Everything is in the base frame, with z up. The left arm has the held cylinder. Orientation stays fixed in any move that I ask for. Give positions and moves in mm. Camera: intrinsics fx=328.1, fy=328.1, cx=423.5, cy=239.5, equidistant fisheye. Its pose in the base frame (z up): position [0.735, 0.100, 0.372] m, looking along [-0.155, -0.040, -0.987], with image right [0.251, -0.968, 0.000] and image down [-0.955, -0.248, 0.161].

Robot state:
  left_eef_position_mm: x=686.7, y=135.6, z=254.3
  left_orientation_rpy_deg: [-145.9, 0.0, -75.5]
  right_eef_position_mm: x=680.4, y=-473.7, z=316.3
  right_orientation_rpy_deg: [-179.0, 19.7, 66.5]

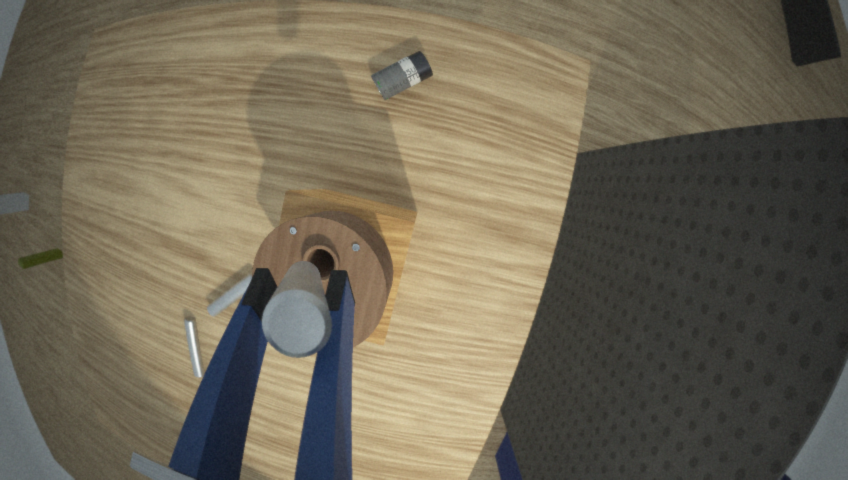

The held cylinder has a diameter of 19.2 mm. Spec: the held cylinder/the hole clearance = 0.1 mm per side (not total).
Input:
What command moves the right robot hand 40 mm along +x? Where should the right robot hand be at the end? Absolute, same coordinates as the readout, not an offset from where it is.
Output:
x=720.4, y=-473.7, z=316.3
